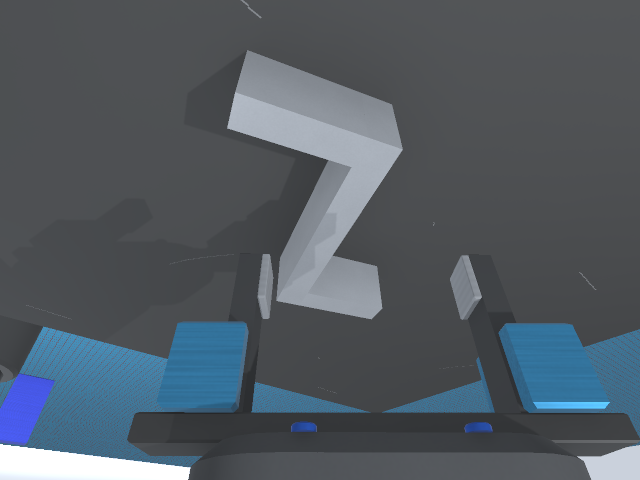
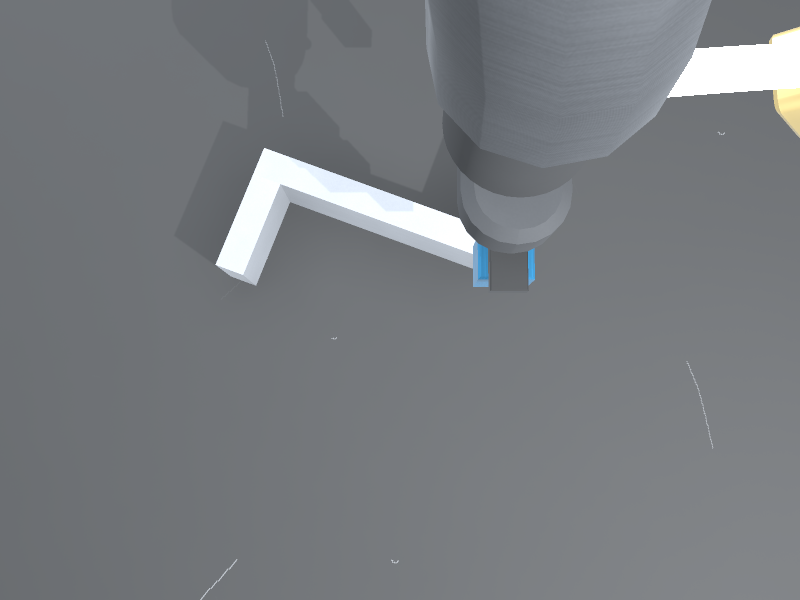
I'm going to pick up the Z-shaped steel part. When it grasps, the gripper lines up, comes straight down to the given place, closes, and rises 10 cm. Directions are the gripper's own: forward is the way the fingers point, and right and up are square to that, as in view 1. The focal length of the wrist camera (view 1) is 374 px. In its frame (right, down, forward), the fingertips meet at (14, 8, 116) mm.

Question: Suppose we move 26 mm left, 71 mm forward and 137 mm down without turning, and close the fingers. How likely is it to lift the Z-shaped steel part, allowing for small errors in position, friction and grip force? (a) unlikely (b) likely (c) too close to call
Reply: a

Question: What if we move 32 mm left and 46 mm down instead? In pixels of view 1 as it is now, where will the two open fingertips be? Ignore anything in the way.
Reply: (200, 332) and (342, 333)

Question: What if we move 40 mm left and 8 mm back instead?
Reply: (132, 287) and (325, 288)

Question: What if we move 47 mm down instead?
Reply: (281, 335) and (421, 335)

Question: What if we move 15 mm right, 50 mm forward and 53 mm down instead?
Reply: (318, 249) and (431, 249)

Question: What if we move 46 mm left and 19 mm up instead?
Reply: (95, 223) and (305, 224)

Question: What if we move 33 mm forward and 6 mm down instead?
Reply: (280, 204) and (430, 205)

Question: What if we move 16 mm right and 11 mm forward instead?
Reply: (324, 238) and (495, 239)
